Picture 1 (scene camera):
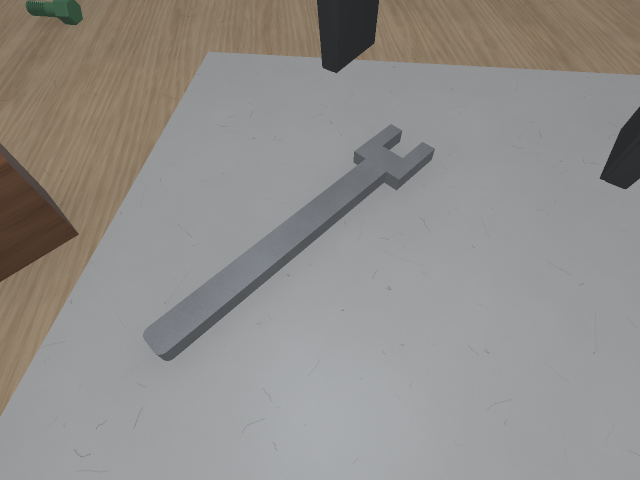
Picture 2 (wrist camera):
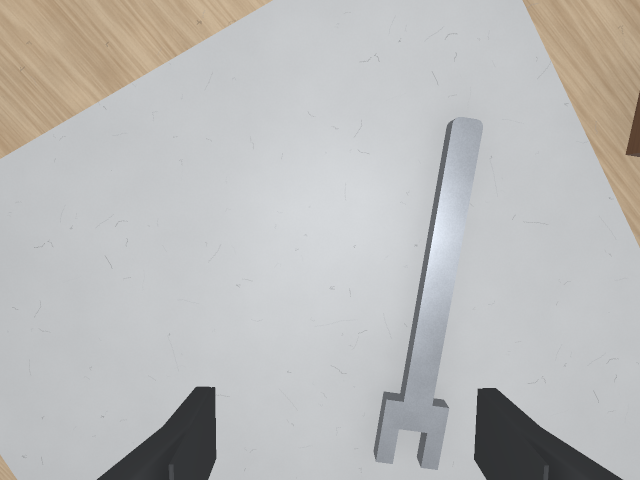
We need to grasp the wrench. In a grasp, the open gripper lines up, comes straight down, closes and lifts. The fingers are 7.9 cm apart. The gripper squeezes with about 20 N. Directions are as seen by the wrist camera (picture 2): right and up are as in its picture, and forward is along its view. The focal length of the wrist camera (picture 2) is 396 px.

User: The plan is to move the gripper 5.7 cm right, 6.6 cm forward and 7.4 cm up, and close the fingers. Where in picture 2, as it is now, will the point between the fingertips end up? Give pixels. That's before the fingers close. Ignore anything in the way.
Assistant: (457, 201)

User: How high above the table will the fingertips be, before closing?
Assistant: 1.5 cm

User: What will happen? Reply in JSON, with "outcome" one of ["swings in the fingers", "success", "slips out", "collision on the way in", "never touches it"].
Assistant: {"outcome": "never touches it"}

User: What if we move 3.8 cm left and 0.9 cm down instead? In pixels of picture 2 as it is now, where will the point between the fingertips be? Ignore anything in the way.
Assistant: (222, 451)

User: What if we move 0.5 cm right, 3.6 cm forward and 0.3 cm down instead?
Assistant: (352, 388)

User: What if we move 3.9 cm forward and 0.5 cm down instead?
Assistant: (340, 390)

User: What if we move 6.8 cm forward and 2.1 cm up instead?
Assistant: (336, 312)

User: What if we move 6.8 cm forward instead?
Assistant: (336, 357)

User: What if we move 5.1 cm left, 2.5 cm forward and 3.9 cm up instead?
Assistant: (201, 285)

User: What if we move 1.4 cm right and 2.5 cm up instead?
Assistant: (390, 339)

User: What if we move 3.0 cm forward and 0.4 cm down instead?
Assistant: (341, 396)
